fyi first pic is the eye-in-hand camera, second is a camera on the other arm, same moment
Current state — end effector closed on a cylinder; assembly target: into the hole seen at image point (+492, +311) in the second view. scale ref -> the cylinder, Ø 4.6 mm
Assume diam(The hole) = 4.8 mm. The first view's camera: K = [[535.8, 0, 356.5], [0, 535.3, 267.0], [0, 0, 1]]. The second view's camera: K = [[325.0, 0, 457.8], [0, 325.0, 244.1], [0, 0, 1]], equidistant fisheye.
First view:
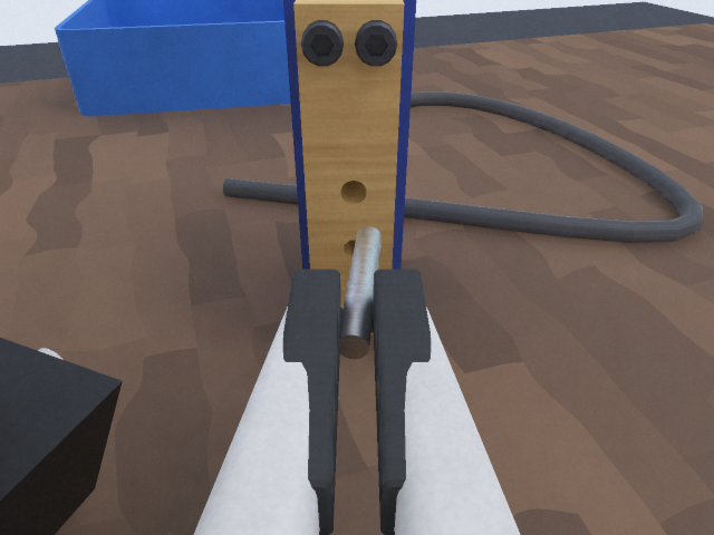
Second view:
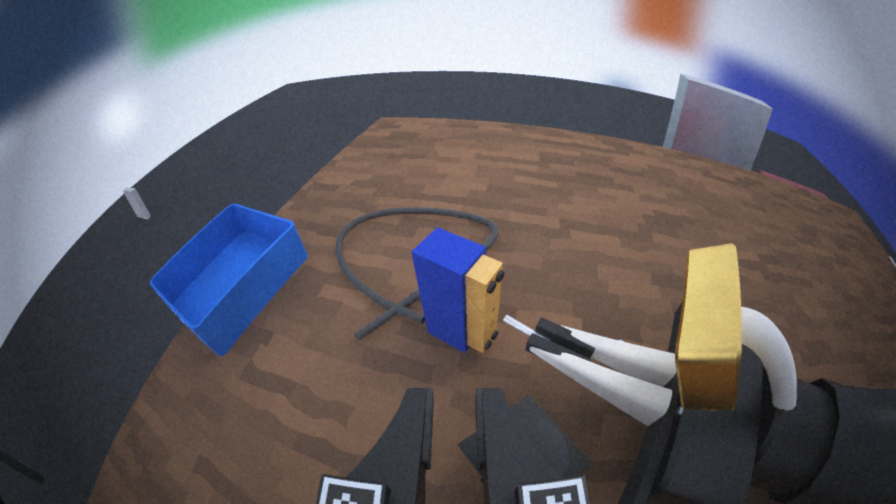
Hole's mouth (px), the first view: (353, 192)
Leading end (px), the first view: (369, 237)
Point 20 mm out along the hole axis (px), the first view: (353, 252)
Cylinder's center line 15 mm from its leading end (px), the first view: (361, 287)
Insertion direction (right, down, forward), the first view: [0.00, -0.58, 0.82]
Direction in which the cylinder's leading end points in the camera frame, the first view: [0.10, -0.58, 0.81]
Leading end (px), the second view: (505, 318)
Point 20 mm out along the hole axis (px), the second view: (524, 326)
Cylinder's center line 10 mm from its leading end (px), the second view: (520, 326)
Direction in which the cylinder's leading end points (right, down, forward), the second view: [-0.78, -0.41, 0.48]
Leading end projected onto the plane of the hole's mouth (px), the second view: (494, 313)
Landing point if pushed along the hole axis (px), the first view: (368, 217)
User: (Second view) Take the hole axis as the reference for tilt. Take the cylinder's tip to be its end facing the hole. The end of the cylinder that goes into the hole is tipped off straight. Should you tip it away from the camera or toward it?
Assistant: toward
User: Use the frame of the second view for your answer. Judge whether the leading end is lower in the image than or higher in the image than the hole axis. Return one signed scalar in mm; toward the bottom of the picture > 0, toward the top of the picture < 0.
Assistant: 0.6
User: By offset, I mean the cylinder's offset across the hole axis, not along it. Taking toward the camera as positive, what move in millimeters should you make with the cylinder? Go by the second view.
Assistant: 6.1 mm
